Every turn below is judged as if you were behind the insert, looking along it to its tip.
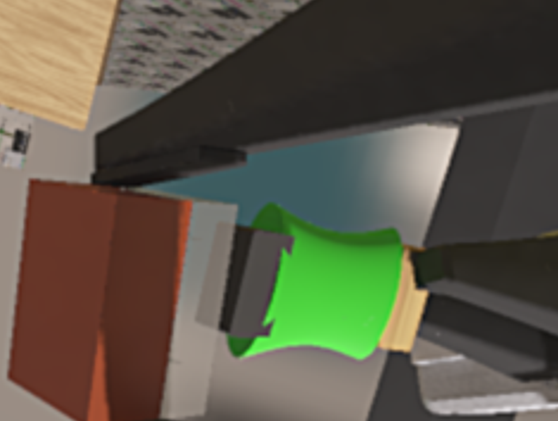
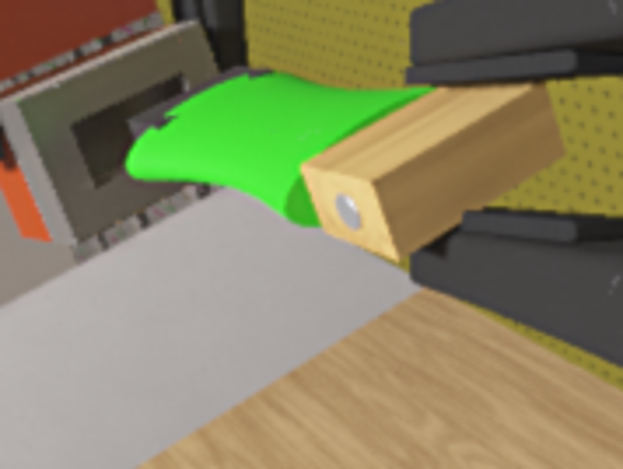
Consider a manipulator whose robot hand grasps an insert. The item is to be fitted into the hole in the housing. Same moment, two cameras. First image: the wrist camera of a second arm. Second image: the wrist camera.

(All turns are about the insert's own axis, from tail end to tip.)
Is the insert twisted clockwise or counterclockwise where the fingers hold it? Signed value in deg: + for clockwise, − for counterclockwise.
-26
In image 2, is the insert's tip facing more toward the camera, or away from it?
away
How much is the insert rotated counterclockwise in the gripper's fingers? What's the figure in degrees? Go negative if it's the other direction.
+26
